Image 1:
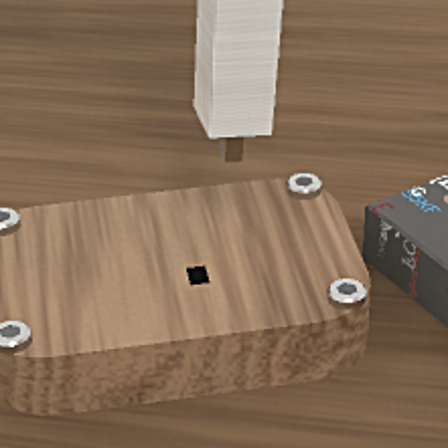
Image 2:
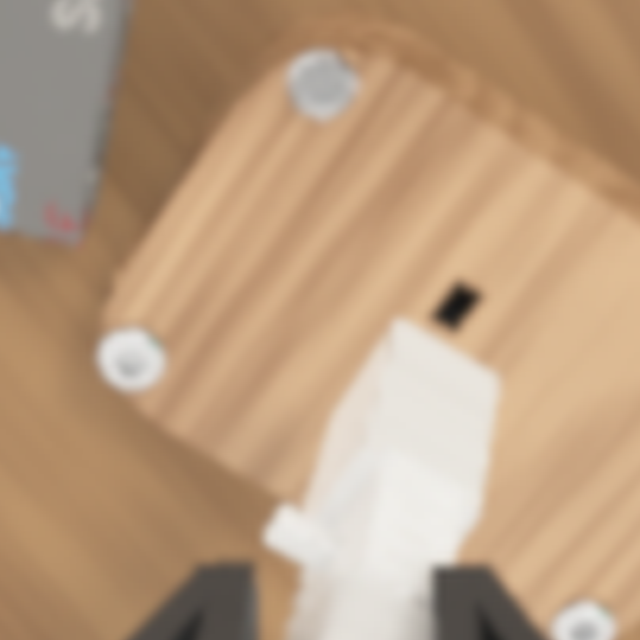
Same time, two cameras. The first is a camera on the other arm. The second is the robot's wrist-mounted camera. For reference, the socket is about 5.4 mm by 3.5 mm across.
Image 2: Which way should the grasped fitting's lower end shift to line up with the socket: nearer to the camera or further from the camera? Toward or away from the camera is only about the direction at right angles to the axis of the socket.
further
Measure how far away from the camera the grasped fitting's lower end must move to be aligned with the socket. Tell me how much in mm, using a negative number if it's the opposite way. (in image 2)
+5.8
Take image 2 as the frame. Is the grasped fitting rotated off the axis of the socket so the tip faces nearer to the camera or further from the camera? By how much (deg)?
further, 1°
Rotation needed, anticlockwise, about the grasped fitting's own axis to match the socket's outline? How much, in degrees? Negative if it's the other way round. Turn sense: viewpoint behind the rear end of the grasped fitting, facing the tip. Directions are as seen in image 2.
-4
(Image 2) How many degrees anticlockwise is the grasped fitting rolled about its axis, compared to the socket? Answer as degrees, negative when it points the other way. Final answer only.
+4
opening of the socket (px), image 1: x=197, y=275
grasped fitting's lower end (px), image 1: x=230, y=155
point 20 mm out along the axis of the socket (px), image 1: x=191, y=175
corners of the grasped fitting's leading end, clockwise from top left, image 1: x=218, y=149, x=235, y=148, x=242, y=162, x=224, y=163
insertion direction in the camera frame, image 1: [0.02, 0.69, 0.72]
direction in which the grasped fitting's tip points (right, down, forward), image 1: [-0.07, 0.73, 0.68]
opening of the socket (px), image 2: x=456, y=306
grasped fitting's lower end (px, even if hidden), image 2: x=422, y=367
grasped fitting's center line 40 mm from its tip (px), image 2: x=364, y=616
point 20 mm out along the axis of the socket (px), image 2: x=460, y=400
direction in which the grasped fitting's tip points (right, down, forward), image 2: [0.10, -0.43, 0.90]
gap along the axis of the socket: 24.4 mm
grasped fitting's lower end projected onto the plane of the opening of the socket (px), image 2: x=421, y=254
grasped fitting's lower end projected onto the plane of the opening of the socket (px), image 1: x=234, y=279
